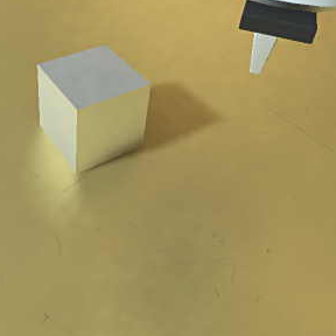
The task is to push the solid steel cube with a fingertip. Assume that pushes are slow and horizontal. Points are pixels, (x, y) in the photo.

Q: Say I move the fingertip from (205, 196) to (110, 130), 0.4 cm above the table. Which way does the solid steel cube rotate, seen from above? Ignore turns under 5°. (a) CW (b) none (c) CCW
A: c
